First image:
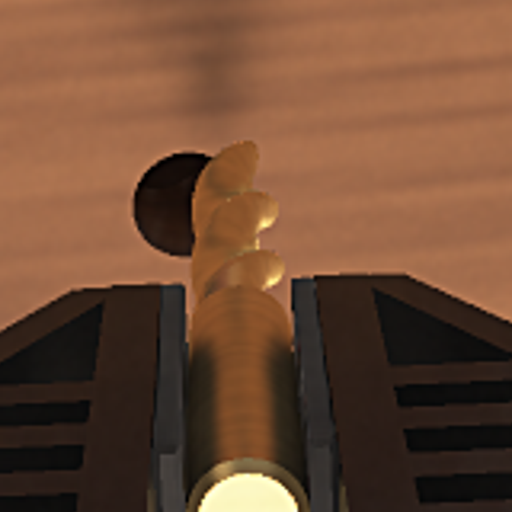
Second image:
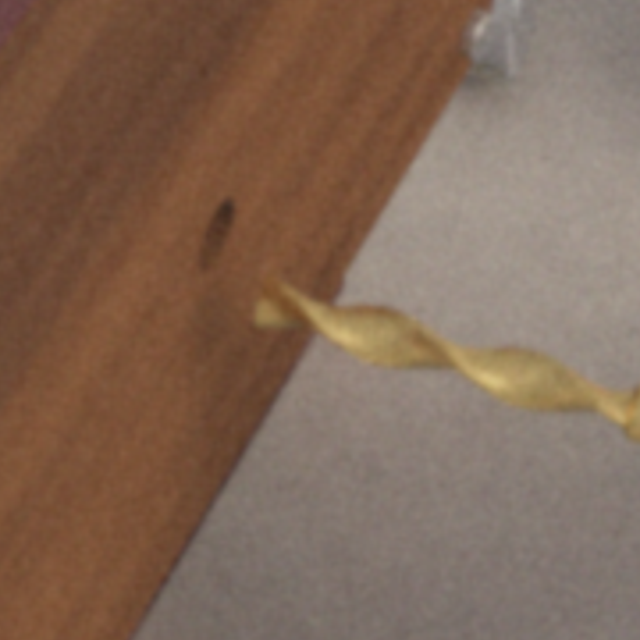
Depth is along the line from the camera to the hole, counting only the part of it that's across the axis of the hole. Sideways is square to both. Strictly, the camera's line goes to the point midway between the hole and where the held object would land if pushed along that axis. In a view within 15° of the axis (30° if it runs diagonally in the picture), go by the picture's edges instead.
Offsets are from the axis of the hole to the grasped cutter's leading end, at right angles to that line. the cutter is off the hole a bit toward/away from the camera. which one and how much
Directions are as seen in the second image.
away, 1.4 mm
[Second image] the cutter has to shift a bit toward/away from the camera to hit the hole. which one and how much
toward, 1.4 mm
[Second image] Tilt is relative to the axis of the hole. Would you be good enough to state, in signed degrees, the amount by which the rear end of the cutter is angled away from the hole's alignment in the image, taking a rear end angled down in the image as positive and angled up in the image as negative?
-4.4°
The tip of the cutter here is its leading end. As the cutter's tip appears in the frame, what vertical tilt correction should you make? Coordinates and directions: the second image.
Tip tilted up
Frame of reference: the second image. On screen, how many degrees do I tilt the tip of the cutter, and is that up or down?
4.4°, up
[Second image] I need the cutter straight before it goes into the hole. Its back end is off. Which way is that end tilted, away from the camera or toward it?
Away from the camera.
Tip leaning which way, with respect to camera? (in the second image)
Toward the camera.
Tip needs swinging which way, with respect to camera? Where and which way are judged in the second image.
Away from the camera.
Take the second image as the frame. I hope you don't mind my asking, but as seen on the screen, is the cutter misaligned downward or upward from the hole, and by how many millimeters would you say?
Downward, 3.6 mm
